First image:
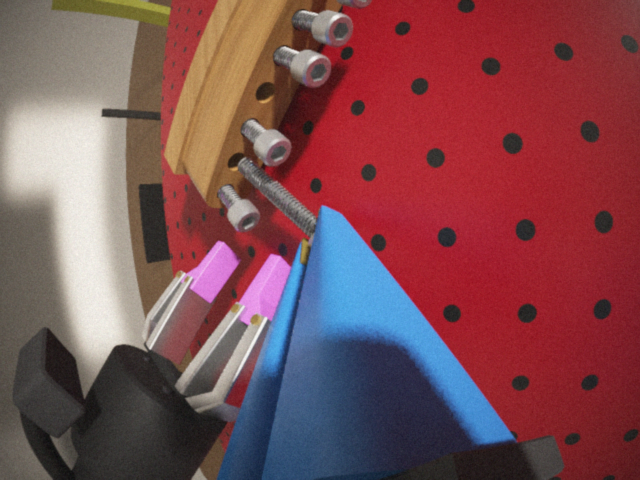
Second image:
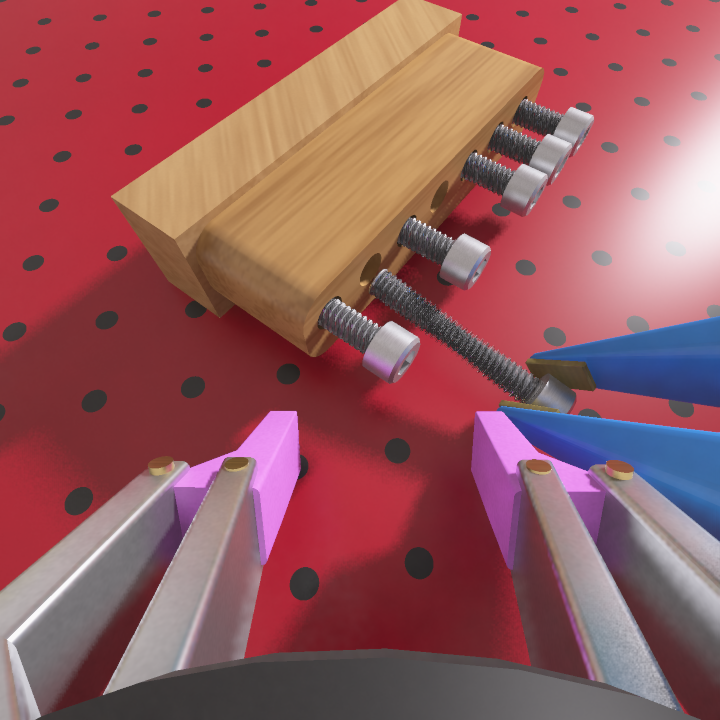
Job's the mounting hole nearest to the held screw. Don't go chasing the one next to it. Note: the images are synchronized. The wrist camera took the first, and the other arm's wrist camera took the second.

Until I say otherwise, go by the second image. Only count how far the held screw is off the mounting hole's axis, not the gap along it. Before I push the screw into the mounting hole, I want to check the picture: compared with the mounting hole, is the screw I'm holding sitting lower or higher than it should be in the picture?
lower

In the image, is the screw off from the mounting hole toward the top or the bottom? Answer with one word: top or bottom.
bottom

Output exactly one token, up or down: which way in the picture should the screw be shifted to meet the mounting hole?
up

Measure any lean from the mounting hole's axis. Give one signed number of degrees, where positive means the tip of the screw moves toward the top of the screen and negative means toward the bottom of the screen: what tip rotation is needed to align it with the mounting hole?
-5.1

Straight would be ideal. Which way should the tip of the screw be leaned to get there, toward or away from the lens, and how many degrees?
Away from the lens, 6.2°

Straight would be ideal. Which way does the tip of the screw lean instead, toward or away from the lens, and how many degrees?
Toward the lens, 6.2°

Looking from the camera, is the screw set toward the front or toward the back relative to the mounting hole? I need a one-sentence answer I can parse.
It is set toward the back.

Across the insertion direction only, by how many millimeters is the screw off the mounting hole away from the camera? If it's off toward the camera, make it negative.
+3.0 mm

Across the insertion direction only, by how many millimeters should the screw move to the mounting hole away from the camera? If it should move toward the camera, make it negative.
-3.0 mm
